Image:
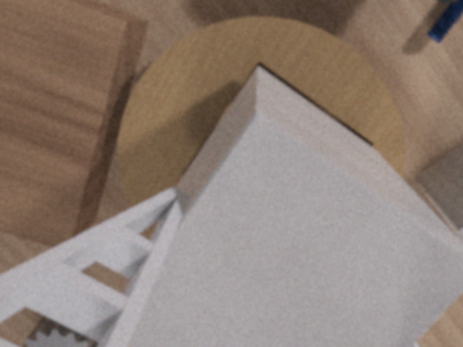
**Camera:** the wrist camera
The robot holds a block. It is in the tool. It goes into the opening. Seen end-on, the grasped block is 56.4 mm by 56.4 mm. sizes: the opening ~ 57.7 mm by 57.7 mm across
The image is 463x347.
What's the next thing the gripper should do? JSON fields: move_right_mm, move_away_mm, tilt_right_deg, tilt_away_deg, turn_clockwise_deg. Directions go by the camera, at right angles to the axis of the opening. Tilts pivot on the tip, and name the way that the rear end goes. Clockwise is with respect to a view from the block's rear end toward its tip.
{"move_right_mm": 0.4, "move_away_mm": 0.0, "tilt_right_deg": -2, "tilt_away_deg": 1, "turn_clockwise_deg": 0}
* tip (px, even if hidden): (276, 166)
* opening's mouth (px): (276, 159)
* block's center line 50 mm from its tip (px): (282, 219)
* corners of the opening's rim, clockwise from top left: (259, 60), (374, 143), (292, 244), (181, 175)
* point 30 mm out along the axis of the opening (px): (277, 186)
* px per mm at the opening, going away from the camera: 2.3
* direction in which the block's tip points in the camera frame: [-0.04, -0.31, 0.95]
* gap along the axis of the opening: 9.0 mm
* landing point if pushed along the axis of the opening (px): (275, 159)
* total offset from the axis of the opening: 0.4 mm
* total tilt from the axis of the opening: 2 degrees
